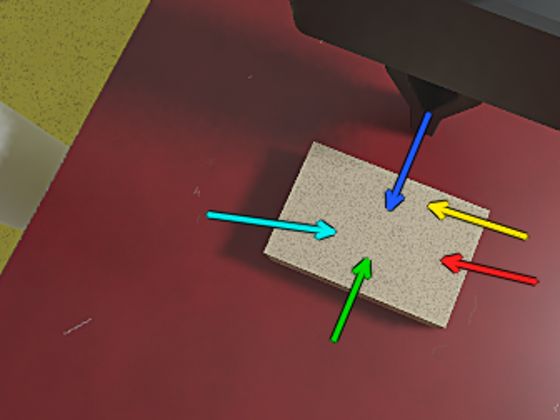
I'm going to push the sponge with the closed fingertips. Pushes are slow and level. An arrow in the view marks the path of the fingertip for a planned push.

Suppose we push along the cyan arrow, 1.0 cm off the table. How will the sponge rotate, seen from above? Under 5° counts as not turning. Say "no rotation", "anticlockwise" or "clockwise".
no rotation
